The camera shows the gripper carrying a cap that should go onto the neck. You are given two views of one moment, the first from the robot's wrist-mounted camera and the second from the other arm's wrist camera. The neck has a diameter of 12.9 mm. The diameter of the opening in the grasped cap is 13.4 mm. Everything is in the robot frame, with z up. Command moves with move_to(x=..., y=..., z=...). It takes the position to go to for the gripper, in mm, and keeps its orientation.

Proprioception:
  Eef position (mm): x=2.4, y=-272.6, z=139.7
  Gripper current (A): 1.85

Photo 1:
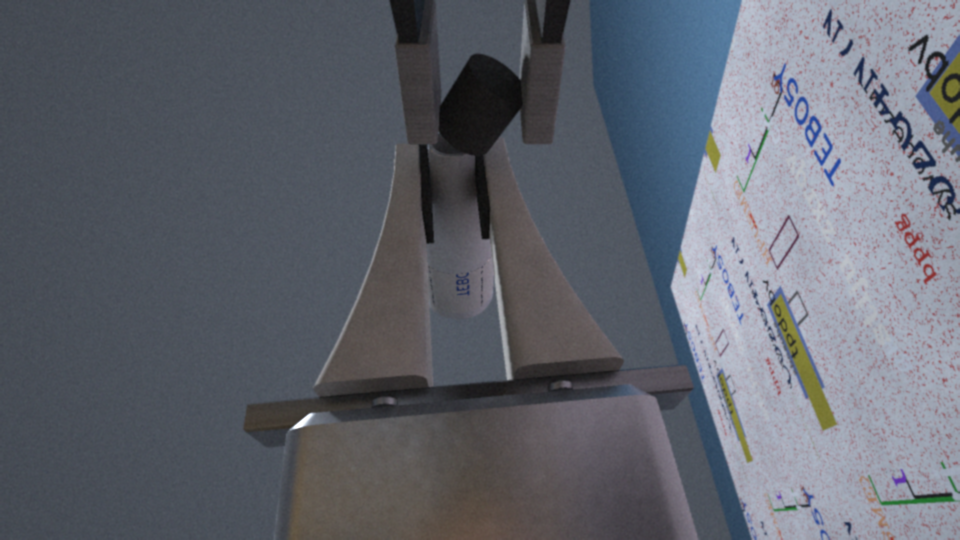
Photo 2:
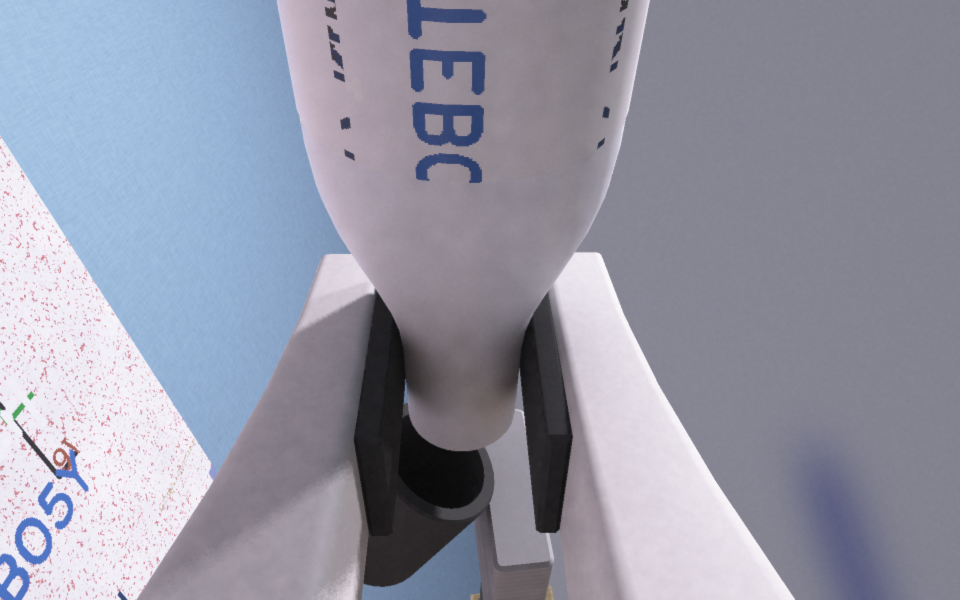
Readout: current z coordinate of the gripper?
139.7
